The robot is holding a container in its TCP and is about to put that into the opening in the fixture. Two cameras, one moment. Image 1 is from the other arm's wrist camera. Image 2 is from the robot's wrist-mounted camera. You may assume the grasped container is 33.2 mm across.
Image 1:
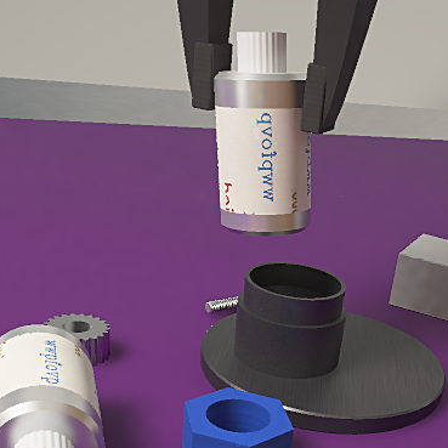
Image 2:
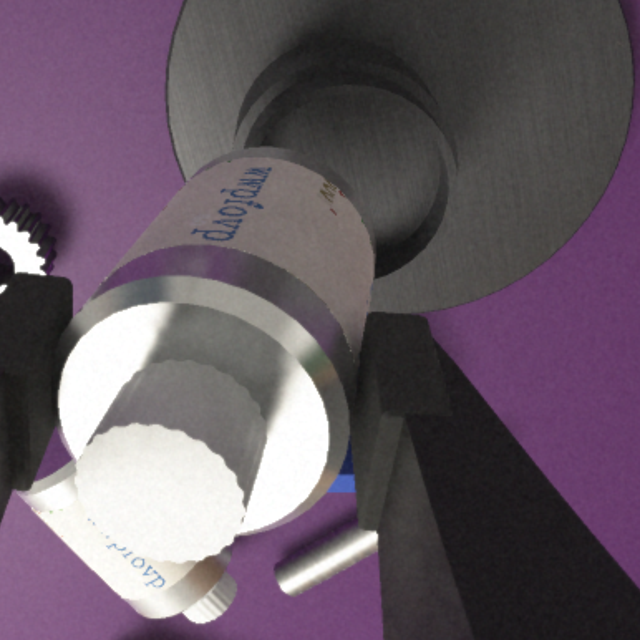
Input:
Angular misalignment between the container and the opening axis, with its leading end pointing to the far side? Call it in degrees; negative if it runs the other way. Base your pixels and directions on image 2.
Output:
3
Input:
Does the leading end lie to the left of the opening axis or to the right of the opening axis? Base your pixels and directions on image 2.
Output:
left
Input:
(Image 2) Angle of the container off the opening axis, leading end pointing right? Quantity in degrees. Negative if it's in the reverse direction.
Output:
8
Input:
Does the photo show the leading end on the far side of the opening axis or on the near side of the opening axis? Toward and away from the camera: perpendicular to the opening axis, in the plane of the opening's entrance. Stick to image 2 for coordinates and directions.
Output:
far side
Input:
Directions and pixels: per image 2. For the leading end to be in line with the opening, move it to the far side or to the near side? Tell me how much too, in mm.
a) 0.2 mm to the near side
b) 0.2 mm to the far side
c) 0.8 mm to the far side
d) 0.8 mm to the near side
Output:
d
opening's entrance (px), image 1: (295, 280)
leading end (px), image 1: (266, 227)
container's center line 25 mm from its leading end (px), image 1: (264, 156)
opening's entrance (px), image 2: (348, 192)
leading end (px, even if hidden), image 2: (271, 245)
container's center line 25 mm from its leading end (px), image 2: (240, 314)
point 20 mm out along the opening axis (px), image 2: (357, 238)
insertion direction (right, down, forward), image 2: [0.02, -0.36, 0.93]
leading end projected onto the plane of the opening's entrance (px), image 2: (272, 202)
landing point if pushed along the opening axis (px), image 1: (261, 274)
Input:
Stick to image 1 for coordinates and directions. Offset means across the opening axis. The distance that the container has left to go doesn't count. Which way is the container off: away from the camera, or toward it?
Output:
away
